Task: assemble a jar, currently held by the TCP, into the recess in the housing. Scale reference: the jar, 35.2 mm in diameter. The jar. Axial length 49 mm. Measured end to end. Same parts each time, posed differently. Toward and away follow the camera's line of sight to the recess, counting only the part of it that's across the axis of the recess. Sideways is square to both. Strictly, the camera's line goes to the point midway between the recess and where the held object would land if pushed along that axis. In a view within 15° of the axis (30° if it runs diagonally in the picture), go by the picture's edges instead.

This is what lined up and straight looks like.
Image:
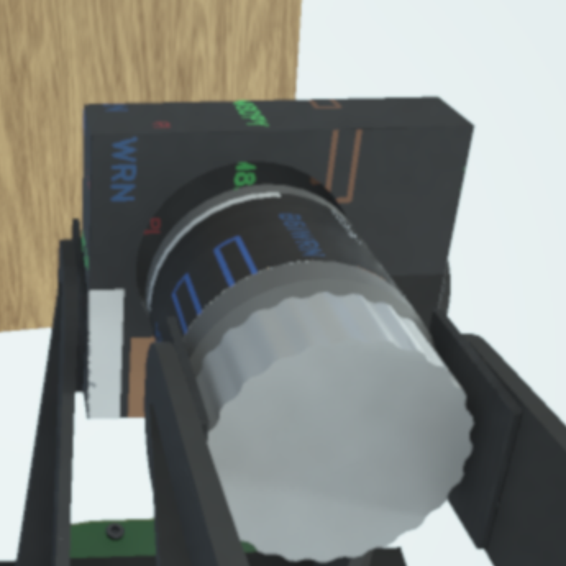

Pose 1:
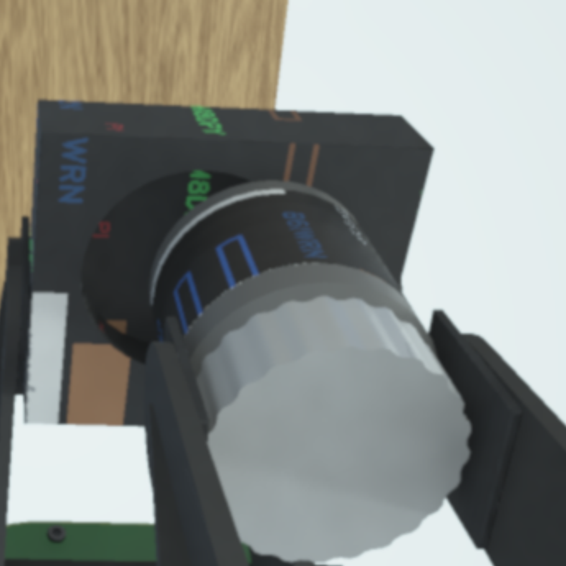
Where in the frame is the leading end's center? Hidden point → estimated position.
(256, 277)
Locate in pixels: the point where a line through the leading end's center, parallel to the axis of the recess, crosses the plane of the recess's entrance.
(254, 272)
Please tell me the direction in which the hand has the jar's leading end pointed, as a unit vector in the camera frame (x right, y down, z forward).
[-0.02, -0.53, 0.84]

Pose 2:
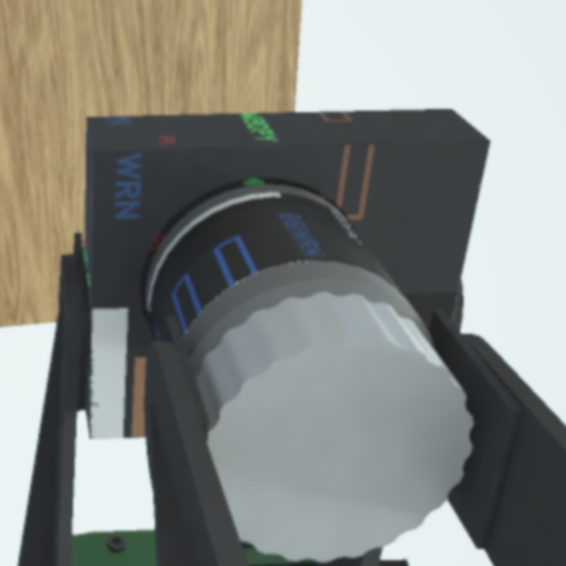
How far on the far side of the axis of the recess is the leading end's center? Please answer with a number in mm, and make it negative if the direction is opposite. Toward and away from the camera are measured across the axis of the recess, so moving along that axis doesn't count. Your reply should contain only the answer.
-0.2
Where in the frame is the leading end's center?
(252, 282)
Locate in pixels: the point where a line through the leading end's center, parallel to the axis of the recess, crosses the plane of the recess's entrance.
(251, 281)
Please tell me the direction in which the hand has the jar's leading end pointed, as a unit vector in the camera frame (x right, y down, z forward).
[-0.04, -0.51, 0.86]

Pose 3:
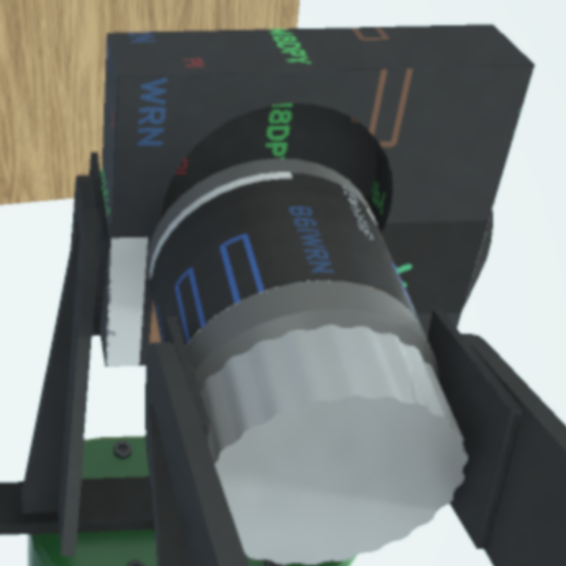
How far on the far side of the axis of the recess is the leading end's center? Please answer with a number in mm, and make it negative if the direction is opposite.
3.2
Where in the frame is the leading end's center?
(256, 245)
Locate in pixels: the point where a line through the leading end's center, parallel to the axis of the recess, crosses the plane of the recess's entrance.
(254, 239)
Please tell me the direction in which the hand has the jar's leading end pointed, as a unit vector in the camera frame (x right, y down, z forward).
[-0.05, -0.70, 0.71]

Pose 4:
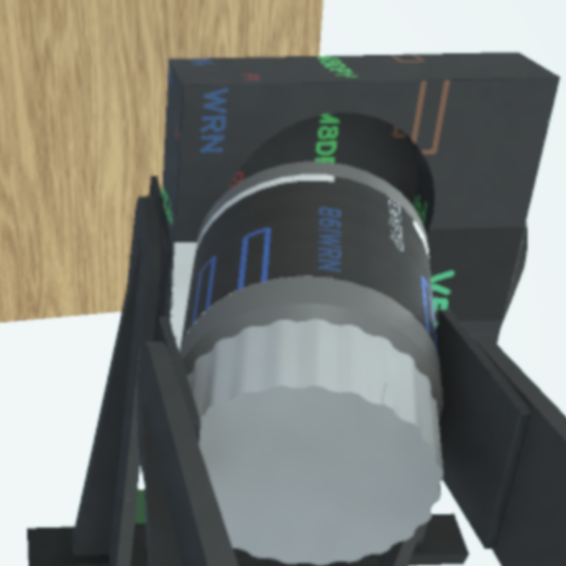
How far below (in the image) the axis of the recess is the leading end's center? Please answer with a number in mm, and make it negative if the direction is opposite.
-0.2
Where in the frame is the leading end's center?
(308, 251)
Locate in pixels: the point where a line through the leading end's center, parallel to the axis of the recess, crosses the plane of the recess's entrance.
(287, 216)
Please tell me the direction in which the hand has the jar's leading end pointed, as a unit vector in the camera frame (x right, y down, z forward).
[0.20, -0.67, 0.72]
